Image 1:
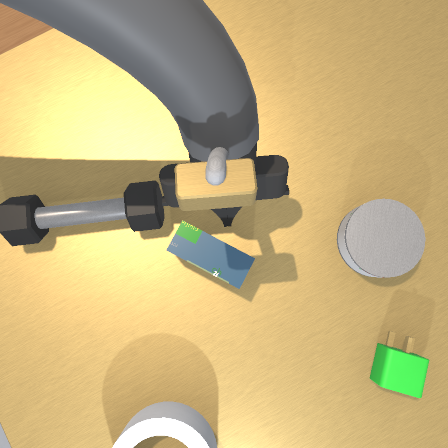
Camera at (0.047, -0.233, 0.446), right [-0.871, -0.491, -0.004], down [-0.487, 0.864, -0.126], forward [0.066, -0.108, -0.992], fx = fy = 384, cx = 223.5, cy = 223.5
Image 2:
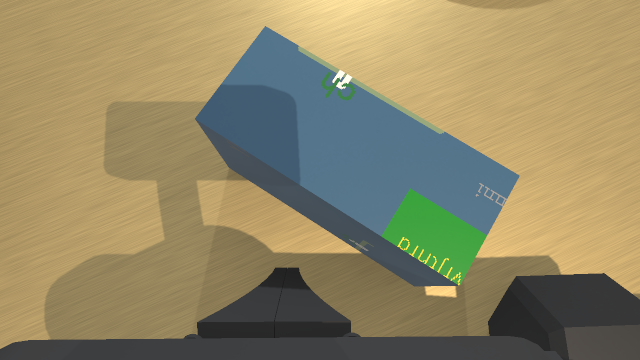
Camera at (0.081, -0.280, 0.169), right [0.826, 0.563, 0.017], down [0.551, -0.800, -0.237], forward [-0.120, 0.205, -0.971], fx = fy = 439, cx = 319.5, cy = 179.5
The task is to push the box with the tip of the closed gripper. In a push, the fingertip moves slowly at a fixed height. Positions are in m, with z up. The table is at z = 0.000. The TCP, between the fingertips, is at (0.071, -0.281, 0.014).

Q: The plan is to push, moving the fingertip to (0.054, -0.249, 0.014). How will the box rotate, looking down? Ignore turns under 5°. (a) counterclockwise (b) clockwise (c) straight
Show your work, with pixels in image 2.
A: The push goes from (287, 272) to (300, 171).
In image 2, it goes mostly up.
The center of mass is at (348, 171). Projected to the push's height, it's at (345, 179).
The push's line passes left of the center of mass.
Pushing up, left of the center of mass, turns it clockwise.
Answer: b

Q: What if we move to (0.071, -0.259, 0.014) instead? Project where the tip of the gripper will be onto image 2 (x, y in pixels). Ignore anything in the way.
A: (323, 219)

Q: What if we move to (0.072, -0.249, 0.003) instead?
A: (340, 204)

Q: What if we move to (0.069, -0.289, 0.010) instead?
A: (269, 288)

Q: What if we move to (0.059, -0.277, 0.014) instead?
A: (266, 244)
